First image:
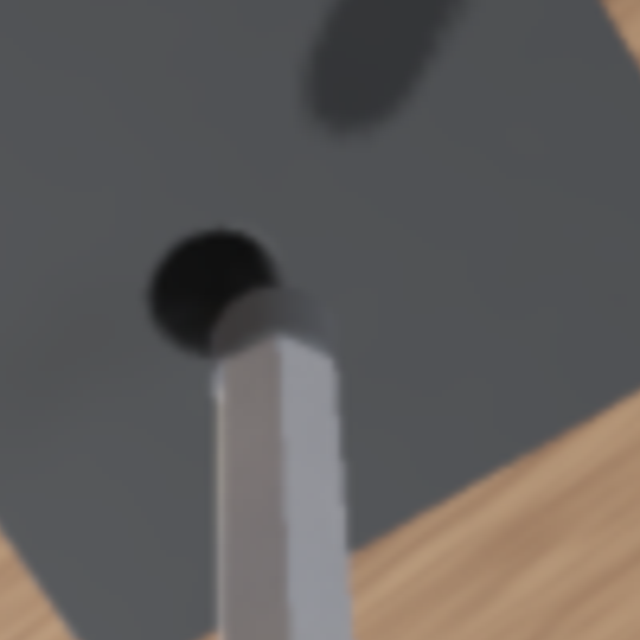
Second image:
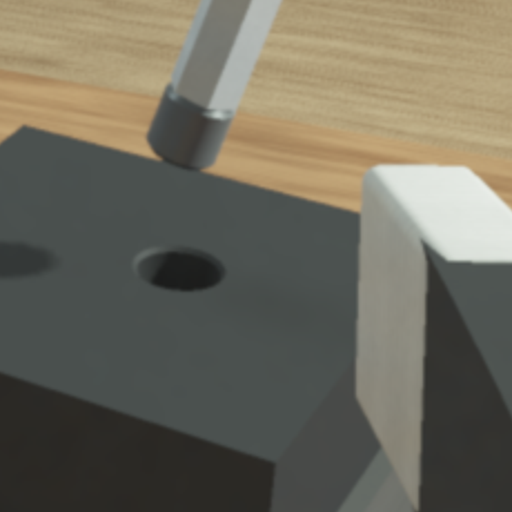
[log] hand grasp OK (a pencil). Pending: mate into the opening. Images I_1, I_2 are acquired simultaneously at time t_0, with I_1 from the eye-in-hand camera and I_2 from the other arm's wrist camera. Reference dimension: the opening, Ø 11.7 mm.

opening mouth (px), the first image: (216,291)
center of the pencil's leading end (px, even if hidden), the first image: (274,332)
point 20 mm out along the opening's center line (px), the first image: (251,341)
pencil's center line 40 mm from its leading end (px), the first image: (283,577)
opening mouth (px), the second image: (178,268)
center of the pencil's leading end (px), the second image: (178,155)
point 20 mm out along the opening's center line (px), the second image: (189,140)
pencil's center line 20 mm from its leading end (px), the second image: (229,28)
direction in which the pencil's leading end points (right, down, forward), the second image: [-0.28, 0.88, 0.39]
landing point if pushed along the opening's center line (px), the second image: (169,259)
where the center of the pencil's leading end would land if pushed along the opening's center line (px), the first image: (244,291)
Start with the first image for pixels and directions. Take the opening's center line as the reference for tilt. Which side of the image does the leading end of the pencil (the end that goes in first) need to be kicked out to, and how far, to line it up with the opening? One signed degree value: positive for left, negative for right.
6°
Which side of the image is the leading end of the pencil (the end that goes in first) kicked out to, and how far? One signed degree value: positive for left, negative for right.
-6°
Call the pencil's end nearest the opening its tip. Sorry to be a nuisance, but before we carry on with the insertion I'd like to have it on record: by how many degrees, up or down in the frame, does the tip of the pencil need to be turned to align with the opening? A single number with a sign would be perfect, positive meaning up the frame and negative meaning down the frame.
-15°
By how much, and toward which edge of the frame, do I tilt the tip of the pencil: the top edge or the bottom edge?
15° toward the bottom edge
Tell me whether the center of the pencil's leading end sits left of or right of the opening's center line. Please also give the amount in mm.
right, 3 mm
